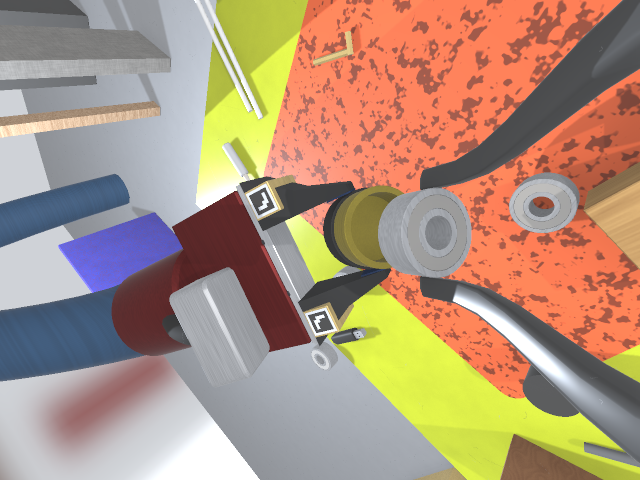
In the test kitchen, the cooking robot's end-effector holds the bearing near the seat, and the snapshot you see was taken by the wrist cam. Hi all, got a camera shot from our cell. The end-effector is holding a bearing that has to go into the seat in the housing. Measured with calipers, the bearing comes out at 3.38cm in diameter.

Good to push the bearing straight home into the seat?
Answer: No. Swing the bearing's rear end 7.3 degrees to the near side, pivoting on its leading end. Move the bearing 4 mm toward the top of the picture. Then guide it straight in.
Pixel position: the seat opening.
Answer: [383, 227]
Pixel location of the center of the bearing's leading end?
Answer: [412, 233]
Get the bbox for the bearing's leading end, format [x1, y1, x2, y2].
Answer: [378, 193, 444, 274]
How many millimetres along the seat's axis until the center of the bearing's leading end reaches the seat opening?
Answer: 26 mm
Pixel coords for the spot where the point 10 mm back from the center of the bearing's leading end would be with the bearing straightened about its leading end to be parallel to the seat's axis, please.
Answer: [426, 233]
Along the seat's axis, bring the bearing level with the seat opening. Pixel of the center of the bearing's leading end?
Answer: [383, 235]
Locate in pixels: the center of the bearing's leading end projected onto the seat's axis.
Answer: [412, 224]
